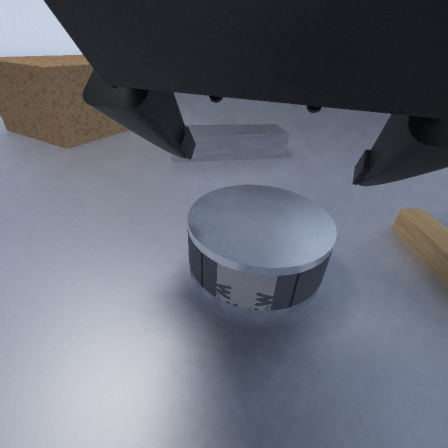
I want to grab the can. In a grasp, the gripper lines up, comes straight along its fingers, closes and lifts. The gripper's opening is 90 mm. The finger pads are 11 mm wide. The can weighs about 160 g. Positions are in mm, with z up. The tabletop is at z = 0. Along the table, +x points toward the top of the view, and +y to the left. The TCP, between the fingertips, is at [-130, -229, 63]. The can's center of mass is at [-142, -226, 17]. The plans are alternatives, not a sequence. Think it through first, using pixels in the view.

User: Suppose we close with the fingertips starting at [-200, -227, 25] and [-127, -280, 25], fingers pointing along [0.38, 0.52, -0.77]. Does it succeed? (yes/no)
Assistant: Open fingertips: [275, 310] and [338, 220]
Their height above the table: 25 mm
Way in: clear.
The fingers overlap it by 12 mm from their tips.
They meet a corner or a slope.
That's too steep for friction to hold.
Answer: no

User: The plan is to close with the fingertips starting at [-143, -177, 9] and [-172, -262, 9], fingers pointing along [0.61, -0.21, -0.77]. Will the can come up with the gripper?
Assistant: Open fingertips: [179, 249] and [327, 289]
Their height above the table: 9 mm
Way in: clear.
The fingers overlap it by 36 mm from their tips.
Width at the pads: 79 mm
Once gripped, the pads press on it about 15° from head-on.
Weight: about 160 g
Center of mass: [257, 240]
The pads can hold that.
Answer: Yes

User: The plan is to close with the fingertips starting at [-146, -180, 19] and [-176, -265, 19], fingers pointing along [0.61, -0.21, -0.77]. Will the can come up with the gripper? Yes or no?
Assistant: Open fingertips: [181, 241] and [338, 282]
Their height above the table: 19 mm
Way in: clear.
The fingers overlap it by 25 mm from their tips.
Width at the pads: 76 mm
Once gripped, the pads press on it about 25° from head-on.
Weight: about 160 g
Center of mass: [257, 240]
The pads can hold that.
Answer: Yes

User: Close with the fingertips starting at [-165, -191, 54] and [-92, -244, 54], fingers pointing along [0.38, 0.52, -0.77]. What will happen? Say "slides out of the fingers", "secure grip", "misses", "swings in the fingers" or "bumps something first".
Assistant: Open fingertips: [196, 206] and [281, 156]
Their height above the table: 54 mm
Way in: clear.
Between the pads: nothing. They close 21 mm short of it.
Answer: misses

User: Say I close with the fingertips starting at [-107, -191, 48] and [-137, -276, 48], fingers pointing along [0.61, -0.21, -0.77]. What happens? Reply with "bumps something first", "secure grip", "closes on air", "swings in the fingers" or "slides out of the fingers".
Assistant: Open fingertips: [204, 170] and [349, 196]
Their height above the table: 48 mm
Way in: clear.
Between the pads: nothing. They close 13 mm short of it.
Answer: closes on air

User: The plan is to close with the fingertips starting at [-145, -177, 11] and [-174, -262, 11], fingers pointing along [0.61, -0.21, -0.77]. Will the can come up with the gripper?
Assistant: Open fingertips: [177, 250] and [327, 290]
Their height above the table: 11 mm
Way in: clear.
The fingers overlap it by 34 mm from their tips.
Width at the pads: 78 mm
Once gripped, the pads press on it about 25° from head-on.
Weight: about 160 g
Center of mass: [257, 240]
The pads can hold that.
Answer: Yes.
